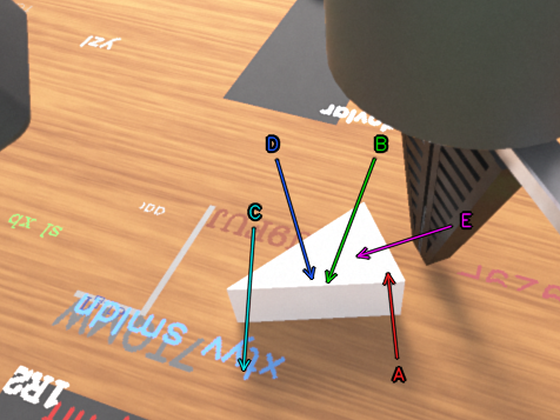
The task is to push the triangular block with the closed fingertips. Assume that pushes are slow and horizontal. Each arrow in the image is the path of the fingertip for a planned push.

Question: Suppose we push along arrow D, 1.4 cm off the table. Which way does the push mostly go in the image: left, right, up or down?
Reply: down

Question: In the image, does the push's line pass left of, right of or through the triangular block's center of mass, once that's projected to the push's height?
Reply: Left of it

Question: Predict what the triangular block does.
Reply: It slides, and turns counterclockwise by about 25° (seen from above).
